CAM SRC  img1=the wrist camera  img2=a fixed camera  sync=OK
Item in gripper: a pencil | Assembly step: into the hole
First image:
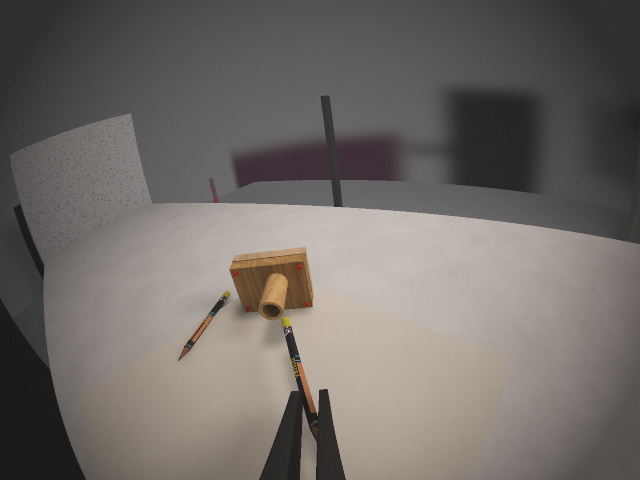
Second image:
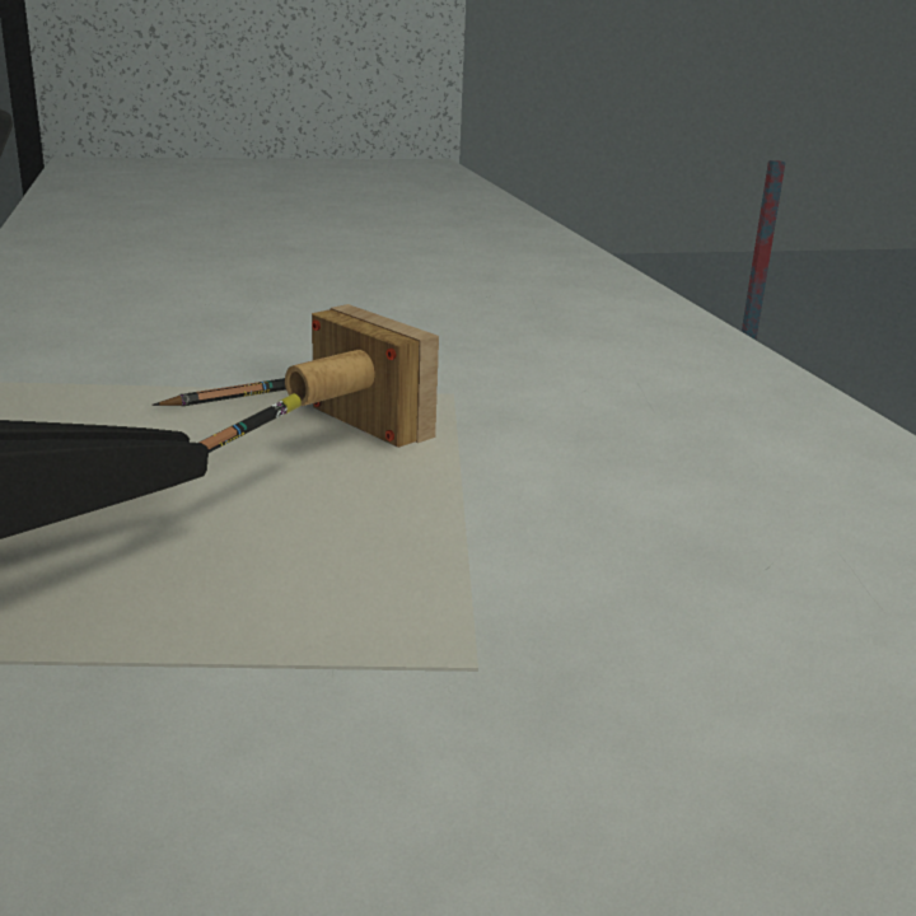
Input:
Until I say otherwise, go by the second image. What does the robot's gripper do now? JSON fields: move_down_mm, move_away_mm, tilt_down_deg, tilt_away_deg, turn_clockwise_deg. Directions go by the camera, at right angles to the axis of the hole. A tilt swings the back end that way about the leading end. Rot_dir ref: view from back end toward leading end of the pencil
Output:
{"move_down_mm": -6.9, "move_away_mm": 11.1, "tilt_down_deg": -9, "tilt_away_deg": 12, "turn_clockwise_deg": 0}
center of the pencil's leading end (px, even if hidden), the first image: (285, 319)
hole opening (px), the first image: (270, 311)
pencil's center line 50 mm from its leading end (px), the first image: (298, 369)
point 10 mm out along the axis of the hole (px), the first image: (269, 319)
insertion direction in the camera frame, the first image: [0.00, -0.44, 0.90]
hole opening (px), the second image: (296, 385)
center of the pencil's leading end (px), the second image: (296, 400)
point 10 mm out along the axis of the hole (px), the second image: (280, 390)
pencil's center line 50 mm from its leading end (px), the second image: (226, 436)
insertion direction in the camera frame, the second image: [0.72, -0.25, 0.65]
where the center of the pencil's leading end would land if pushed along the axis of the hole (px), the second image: (312, 396)
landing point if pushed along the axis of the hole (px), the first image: (286, 311)
